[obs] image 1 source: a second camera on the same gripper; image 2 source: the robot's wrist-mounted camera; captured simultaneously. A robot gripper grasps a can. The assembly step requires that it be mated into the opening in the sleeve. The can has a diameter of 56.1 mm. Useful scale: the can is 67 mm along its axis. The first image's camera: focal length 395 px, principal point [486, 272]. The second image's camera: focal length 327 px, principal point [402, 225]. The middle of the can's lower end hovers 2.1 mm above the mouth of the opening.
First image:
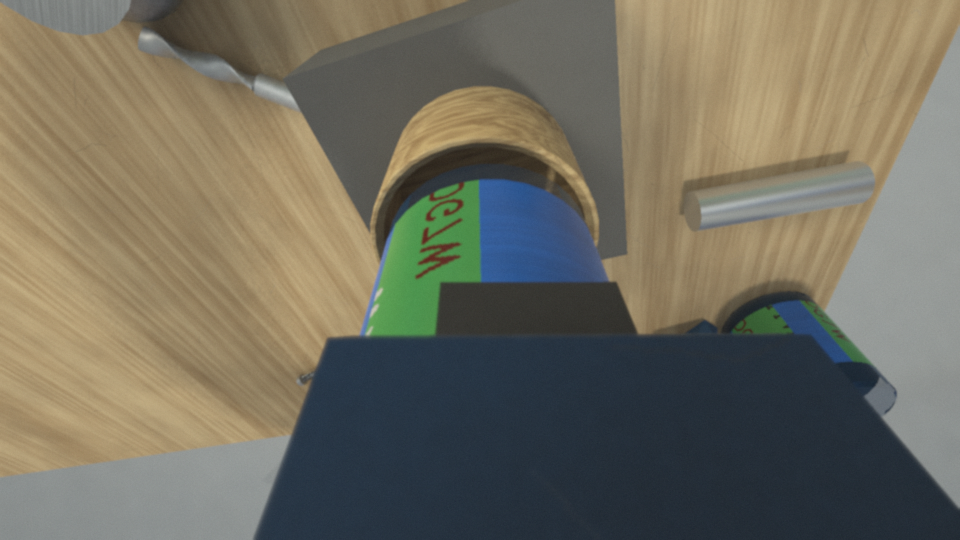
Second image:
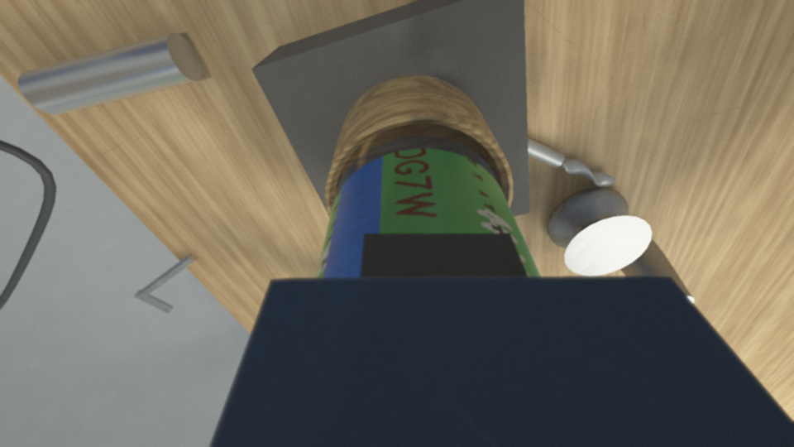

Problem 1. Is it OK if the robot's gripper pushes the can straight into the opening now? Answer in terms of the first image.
Yes. It's lined up and straight, so push it straight in.
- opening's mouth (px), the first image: [485, 247]
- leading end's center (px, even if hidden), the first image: [488, 252]
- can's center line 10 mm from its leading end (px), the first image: [489, 275]
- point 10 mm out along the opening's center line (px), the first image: [486, 269]
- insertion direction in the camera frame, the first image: [-0.02, -0.65, 0.76]
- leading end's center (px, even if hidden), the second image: [417, 209]
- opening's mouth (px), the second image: [419, 206]
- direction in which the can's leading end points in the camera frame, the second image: [-0.02, -0.64, 0.76]
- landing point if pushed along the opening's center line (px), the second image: [416, 205]
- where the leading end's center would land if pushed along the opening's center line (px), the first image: [488, 248]
